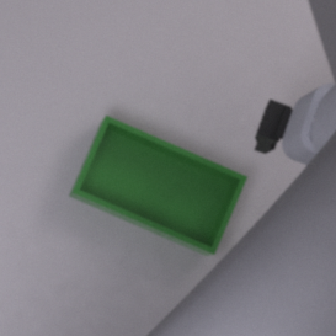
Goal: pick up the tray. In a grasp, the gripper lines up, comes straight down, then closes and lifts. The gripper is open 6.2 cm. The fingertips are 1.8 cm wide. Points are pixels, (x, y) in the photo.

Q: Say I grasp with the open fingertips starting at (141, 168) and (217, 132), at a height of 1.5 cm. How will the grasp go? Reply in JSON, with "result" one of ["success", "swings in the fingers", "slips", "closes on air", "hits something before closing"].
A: {"result": "success"}
